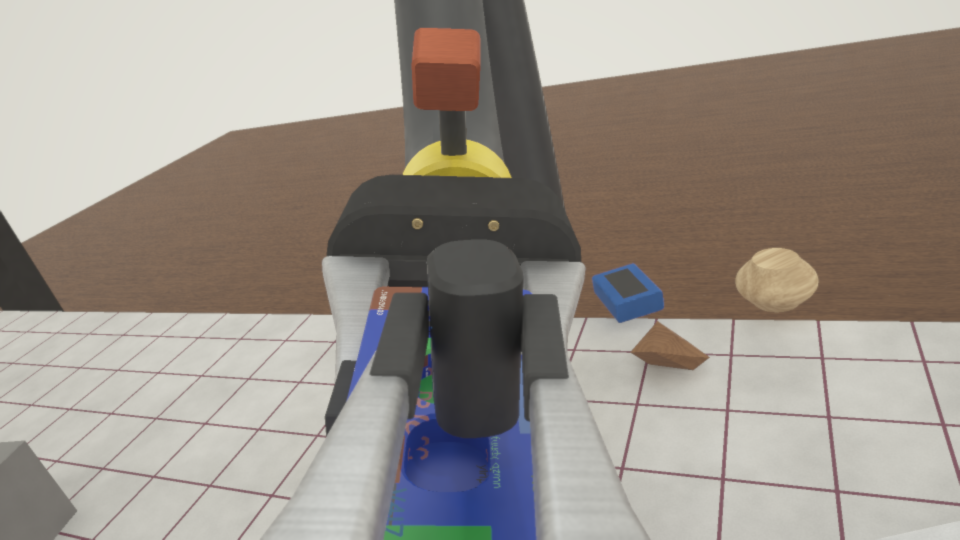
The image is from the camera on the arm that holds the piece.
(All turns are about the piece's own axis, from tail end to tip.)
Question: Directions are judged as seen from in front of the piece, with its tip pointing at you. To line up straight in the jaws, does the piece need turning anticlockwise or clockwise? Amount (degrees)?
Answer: anticlockwise, 10°
